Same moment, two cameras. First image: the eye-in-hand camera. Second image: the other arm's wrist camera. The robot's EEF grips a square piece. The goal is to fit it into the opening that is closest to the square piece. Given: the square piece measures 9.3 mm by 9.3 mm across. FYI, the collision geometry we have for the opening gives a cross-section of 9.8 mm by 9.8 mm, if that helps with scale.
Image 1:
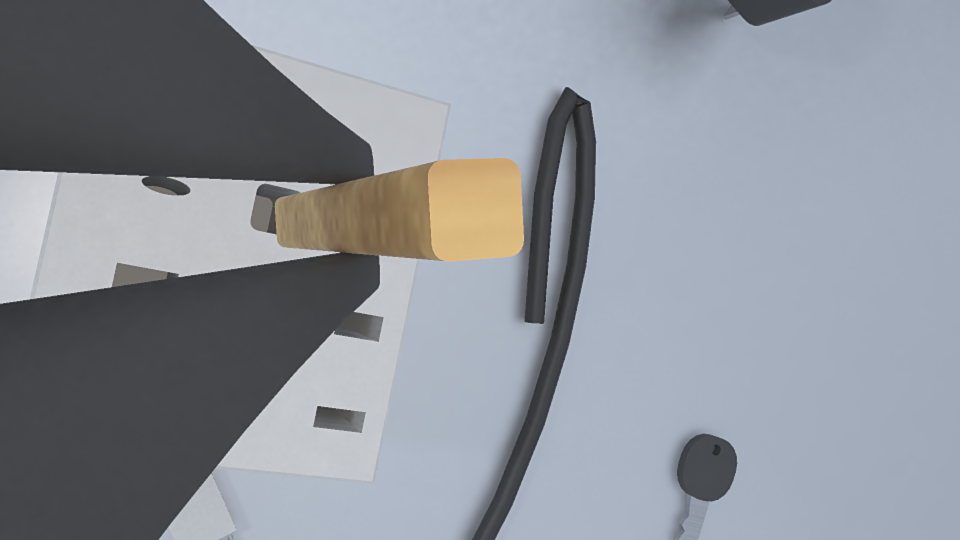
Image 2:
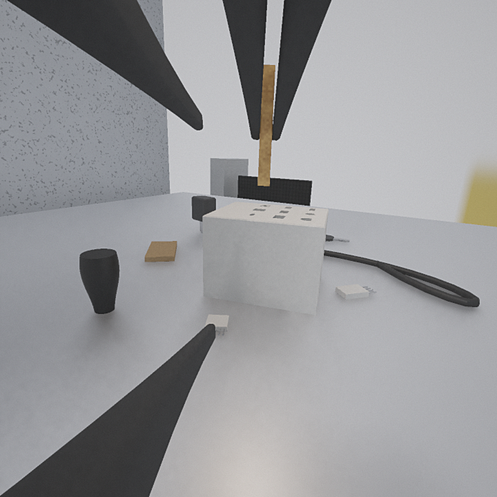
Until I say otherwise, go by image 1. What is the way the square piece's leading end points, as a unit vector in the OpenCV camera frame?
[-0.39, -0.03, 0.92]
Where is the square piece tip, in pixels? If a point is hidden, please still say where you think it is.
(301, 221)
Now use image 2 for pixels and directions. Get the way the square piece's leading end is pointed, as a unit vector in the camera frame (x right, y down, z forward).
[-0.03, 0.96, 0.28]
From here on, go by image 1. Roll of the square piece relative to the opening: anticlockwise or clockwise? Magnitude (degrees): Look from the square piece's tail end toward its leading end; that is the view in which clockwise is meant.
16 degrees anticlockwise
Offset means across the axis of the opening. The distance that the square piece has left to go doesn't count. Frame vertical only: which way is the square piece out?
Toward the bottom
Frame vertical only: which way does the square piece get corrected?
Toward the top
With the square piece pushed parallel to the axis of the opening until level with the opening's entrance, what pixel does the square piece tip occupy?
(283, 222)
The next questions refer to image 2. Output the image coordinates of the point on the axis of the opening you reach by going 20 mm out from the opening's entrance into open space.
(260, 184)
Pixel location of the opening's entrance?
(259, 209)
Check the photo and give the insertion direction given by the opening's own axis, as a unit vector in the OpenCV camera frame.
[-0.03, 0.96, 0.29]
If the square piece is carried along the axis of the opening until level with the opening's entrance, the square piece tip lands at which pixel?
(262, 209)
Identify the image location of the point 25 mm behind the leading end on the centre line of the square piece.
(265, 152)
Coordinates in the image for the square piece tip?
(263, 185)
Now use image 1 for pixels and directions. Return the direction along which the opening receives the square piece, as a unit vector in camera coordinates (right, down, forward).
[-0.39, -0.03, 0.92]
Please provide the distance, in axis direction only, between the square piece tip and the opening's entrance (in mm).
19.7
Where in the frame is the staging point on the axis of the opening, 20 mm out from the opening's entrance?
(295, 208)
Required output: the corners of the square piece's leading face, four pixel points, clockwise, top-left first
(274, 197), (324, 195), (328, 244), (277, 248)
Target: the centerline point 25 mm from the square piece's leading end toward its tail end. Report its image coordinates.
(332, 219)
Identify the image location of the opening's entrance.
(277, 210)
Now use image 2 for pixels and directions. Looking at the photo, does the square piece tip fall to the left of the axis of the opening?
no
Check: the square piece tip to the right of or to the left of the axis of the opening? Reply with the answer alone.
right
